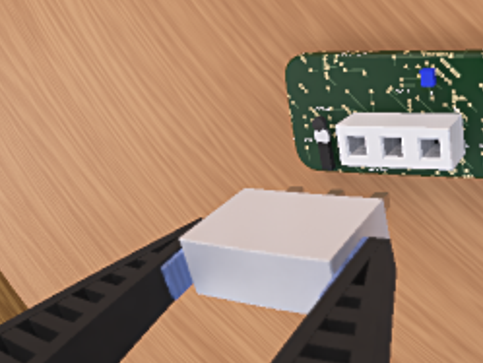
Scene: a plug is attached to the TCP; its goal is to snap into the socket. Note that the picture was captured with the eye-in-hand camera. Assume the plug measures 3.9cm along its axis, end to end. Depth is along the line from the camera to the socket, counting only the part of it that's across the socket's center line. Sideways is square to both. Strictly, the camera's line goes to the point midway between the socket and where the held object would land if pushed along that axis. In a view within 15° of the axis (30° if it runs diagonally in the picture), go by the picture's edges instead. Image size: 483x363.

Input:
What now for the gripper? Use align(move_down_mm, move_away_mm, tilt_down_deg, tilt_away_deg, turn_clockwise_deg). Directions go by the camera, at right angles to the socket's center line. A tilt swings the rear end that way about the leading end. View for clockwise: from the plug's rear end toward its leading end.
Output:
align(0.6, -0.1, 0, 0, 0)
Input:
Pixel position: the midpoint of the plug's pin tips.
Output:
x=339, y=196
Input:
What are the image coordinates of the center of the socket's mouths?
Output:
x=392, y=147
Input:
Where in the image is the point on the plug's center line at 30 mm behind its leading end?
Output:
x=278, y=256
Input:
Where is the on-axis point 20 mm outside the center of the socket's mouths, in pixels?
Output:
x=364, y=174
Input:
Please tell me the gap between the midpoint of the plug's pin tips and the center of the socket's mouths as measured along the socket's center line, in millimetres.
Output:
34.7 mm
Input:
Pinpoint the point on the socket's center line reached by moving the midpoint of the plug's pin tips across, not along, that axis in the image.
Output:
x=341, y=197
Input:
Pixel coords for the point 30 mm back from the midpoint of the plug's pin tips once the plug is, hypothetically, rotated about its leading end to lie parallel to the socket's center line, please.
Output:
x=278, y=257
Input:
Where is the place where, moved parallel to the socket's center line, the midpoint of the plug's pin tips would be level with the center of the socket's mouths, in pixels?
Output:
x=390, y=146
